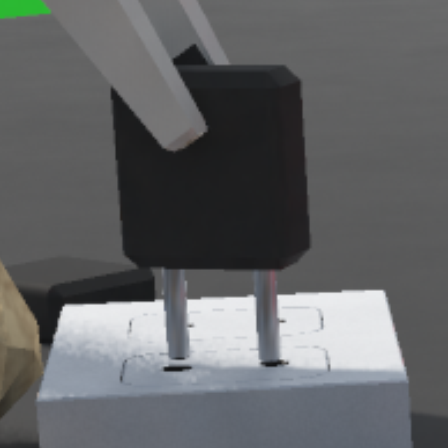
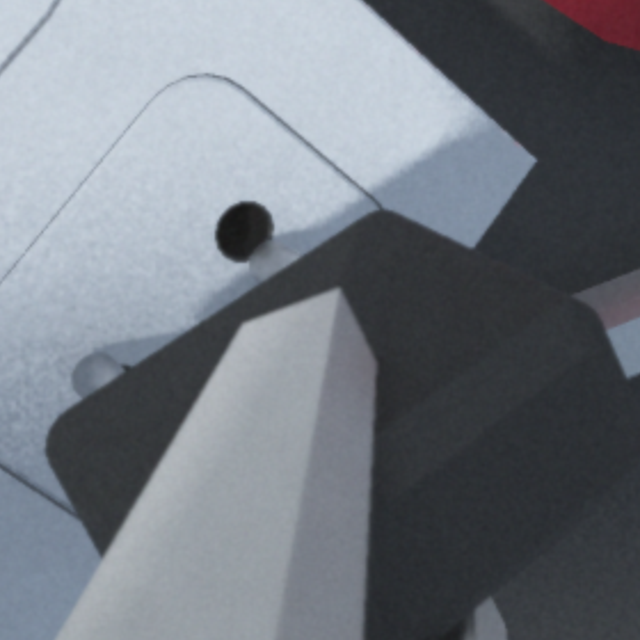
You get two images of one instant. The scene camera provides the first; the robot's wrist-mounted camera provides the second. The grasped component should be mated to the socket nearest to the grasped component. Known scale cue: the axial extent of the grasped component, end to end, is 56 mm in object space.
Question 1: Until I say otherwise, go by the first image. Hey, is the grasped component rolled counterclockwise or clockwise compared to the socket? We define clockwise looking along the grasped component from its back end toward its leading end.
clockwise

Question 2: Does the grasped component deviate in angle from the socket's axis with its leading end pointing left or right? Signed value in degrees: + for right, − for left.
0.0
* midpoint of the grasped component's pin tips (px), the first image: (224, 359)
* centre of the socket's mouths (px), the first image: (225, 365)
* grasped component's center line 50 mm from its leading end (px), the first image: (206, 101)
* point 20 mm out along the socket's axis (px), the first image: (218, 263)
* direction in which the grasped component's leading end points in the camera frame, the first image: [0.02, 0.96, 0.28]
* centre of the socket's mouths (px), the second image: (181, 312)
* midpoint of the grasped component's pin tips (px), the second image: (183, 316)
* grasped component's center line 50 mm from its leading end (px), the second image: (407, 504)
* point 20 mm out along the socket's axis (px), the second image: (253, 372)
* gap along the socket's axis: 0.0012 m
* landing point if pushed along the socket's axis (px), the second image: (179, 312)
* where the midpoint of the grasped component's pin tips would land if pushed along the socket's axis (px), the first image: (225, 365)
